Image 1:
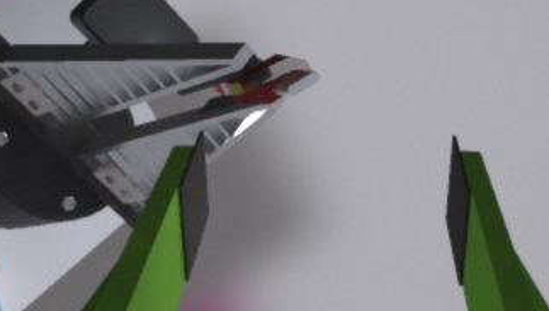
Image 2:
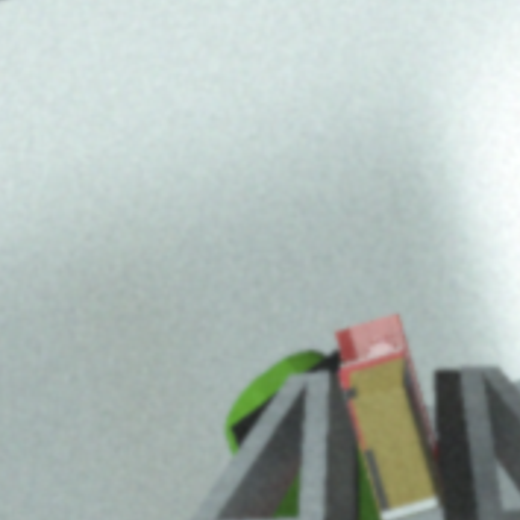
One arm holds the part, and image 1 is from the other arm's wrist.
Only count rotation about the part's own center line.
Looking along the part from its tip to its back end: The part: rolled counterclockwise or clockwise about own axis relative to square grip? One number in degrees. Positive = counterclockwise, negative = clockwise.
-13.6

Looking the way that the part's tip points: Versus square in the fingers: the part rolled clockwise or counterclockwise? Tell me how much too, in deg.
Counterclockwise, 13.6°

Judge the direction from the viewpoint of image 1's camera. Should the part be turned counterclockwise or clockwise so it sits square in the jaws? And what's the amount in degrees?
Counterclockwise, 13.6°

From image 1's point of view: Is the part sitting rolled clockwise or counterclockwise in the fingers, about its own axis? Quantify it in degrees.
Clockwise, 13.6°

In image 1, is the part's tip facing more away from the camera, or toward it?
Toward
